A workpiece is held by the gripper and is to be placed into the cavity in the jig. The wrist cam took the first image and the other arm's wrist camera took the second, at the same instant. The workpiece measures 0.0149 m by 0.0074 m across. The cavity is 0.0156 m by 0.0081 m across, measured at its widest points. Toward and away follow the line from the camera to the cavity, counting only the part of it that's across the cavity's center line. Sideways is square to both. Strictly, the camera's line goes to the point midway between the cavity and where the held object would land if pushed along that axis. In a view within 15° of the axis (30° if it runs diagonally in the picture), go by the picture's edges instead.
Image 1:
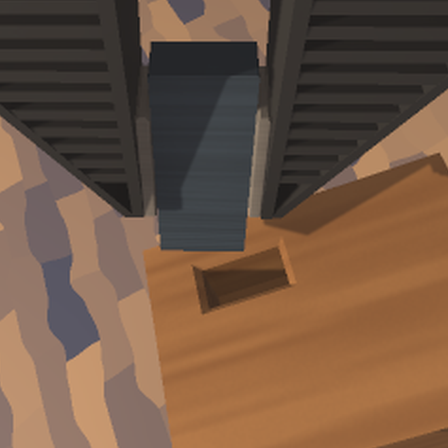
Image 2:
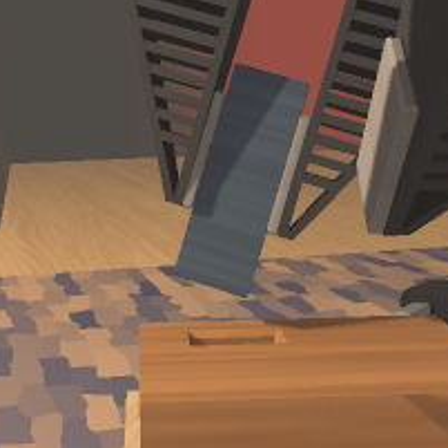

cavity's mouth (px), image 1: (242, 274)
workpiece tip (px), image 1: (202, 234)
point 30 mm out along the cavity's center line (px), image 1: (193, 189)
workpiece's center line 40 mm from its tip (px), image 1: (203, 72)
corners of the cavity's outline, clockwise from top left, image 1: (199, 268), (276, 243), (288, 280), (207, 306)
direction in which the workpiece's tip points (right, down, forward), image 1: [0.01, 0.66, 0.75]
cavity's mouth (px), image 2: (236, 336)
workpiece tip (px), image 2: (211, 284)
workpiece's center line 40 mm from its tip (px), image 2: (269, 87)
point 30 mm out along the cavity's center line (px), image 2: (232, 179)
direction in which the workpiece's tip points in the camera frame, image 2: [-0.28, 0.96, 0.02]
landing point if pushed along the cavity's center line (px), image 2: (212, 330)
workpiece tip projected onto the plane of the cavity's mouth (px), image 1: (216, 257)
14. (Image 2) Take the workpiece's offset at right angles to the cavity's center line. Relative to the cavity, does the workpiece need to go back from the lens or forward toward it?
Forward toward the lens, 4.8 mm.
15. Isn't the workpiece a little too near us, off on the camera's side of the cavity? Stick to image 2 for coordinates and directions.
No
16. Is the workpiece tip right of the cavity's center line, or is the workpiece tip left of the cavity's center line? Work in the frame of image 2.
left
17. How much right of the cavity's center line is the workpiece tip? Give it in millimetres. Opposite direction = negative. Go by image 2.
-4.5
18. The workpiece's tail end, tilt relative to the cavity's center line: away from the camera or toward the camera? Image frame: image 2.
away
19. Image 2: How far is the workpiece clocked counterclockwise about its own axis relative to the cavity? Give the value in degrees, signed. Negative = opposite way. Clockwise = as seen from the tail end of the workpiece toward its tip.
-10.9
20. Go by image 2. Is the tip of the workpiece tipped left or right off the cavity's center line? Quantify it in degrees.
left, 17.7 degrees
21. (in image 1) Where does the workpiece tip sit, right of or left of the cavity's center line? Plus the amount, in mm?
left, 2.6 mm
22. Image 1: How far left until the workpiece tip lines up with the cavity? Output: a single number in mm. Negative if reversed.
-2.6
